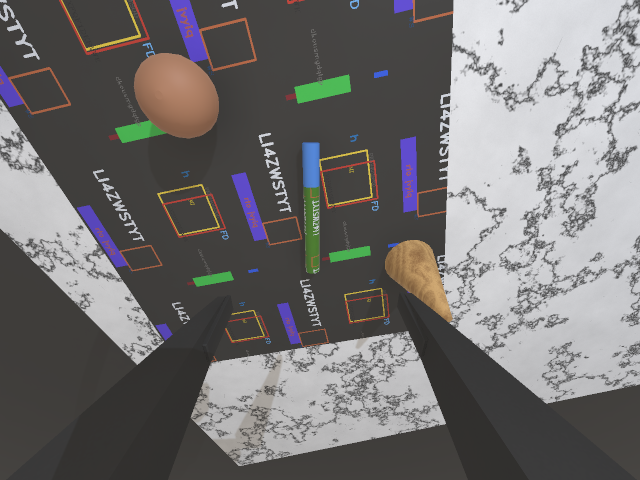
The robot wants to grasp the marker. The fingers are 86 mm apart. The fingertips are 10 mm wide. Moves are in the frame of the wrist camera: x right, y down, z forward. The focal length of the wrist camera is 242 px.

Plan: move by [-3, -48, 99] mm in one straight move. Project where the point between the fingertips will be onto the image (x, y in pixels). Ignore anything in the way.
[314, 222]

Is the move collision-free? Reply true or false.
true
